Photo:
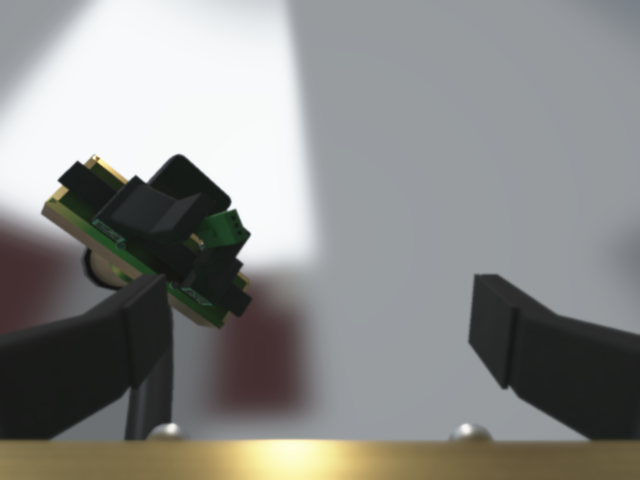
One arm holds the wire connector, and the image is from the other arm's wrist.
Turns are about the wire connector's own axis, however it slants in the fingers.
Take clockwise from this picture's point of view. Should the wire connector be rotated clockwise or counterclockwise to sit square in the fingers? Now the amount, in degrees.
counterclockwise, 28°
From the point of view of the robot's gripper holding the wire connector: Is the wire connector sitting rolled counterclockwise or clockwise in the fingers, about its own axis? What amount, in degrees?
counterclockwise, 28°
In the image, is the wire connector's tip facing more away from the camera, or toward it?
toward
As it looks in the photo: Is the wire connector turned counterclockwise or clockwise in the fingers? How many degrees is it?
clockwise, 28°
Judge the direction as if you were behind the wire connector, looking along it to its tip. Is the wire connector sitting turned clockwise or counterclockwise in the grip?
counterclockwise
